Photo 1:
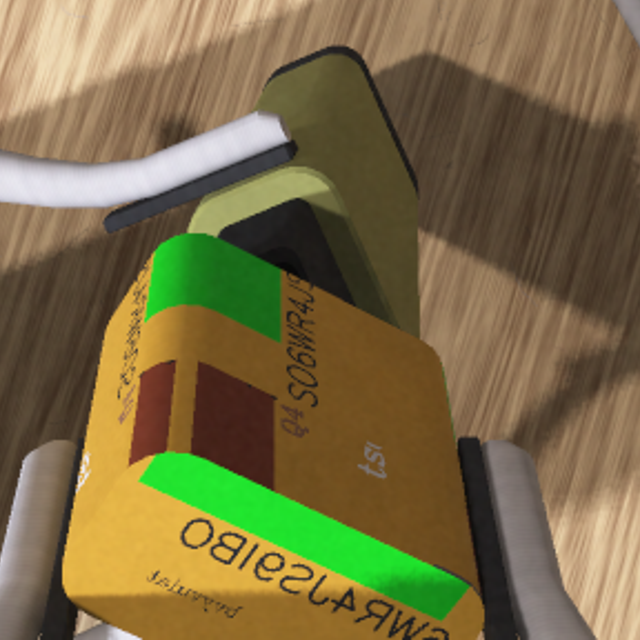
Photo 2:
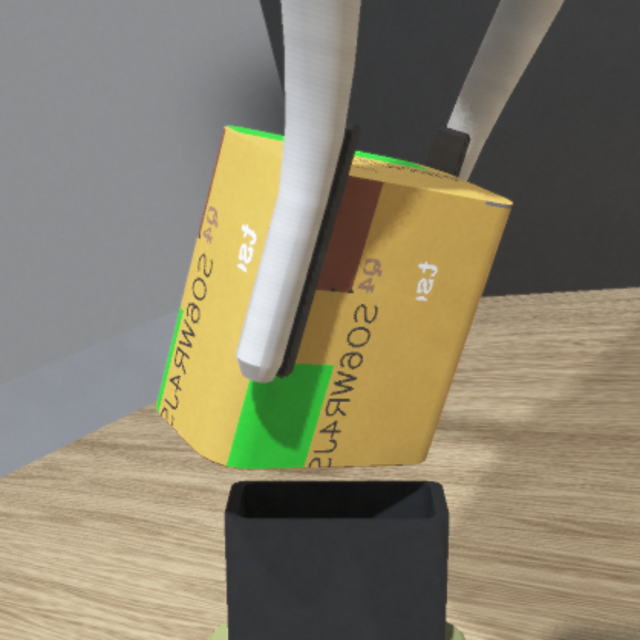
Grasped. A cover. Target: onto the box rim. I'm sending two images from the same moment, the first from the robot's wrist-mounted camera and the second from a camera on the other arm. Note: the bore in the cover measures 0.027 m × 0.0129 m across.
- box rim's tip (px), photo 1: (290,375)
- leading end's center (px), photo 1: (275,355)
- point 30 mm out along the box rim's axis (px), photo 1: (262,502)
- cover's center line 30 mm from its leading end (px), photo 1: (274,576)
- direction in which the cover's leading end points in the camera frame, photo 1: [0.00, -0.39, 0.92]
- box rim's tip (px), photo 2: (336,500)
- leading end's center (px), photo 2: (295,432)
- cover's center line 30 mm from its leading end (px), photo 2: (367,187)
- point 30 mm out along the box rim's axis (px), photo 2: (336,250)
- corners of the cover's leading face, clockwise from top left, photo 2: (142,398), (359,402), (441,465), (213,472)
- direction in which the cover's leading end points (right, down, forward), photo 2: [-0.27, 0.91, 0.31]
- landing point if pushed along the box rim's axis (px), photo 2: (296,495)
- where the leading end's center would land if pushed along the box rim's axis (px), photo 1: (282,329)
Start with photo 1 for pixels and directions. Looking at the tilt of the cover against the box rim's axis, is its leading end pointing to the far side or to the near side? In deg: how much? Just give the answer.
near side, 13.8°
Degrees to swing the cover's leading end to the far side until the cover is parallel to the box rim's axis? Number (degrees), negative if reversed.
13.8
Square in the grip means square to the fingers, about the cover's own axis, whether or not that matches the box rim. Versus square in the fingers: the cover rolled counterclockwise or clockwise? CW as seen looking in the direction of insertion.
clockwise
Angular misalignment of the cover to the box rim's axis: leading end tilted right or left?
left
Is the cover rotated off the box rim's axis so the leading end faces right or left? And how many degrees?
left, 7.9°
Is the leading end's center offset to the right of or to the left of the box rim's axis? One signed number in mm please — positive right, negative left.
-2
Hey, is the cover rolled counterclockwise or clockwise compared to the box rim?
counterclockwise
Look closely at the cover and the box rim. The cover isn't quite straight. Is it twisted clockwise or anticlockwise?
anticlockwise
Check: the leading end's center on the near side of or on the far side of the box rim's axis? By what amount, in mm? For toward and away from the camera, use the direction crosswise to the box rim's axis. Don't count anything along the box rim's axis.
near side, 5 mm
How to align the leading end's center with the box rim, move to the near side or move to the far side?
far side
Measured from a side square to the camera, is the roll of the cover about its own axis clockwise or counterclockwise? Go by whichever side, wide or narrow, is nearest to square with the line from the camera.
clockwise
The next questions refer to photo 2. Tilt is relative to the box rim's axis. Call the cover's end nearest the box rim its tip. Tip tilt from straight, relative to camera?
2.3° away from the camera.
